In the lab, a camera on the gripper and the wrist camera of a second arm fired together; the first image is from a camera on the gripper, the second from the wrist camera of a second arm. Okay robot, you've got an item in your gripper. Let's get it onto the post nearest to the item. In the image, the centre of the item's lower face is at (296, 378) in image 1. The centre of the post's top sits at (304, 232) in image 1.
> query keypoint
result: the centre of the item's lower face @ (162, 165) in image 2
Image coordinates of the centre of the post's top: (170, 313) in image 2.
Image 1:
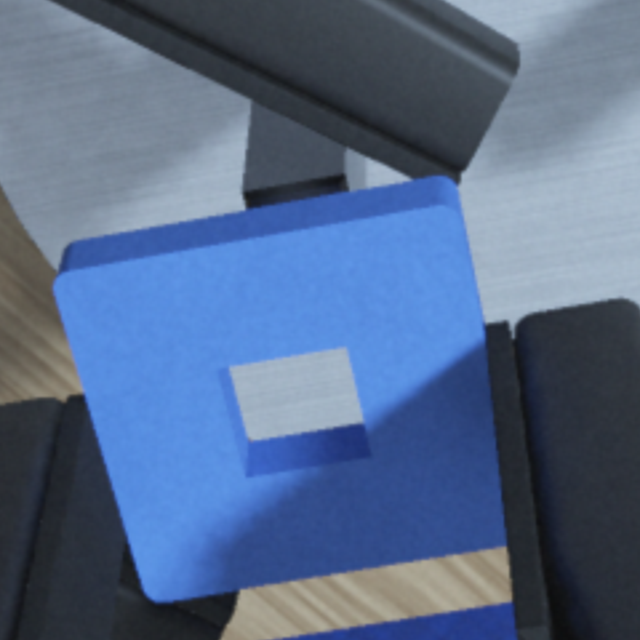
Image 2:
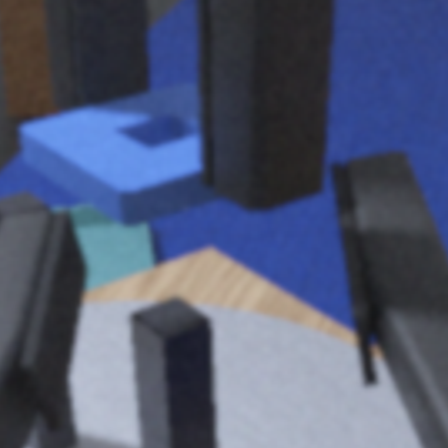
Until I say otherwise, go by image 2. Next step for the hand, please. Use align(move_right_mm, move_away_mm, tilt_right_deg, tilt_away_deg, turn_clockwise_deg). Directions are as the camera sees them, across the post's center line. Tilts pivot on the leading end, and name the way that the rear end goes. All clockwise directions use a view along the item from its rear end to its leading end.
align(-0.2, -0.1, 0, 0, 0)

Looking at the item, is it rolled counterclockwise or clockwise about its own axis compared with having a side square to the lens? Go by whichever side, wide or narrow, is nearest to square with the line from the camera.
Counterclockwise
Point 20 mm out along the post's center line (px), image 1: (298, 347)
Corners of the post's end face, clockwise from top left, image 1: (249, 200), (339, 184), (357, 264), (269, 279)
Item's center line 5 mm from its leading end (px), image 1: (295, 412)
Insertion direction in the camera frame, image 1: [0.00, -0.47, 0.88]
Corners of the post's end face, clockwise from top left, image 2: (134, 310), (177, 294), (206, 315), (162, 332)
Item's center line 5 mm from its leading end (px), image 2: (160, 132)
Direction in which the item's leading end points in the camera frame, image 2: [0.03, 0.93, 0.36]
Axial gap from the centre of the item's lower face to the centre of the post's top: 24 mm
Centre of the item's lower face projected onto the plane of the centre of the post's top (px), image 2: (171, 312)
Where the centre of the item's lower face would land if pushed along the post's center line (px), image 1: (304, 234)
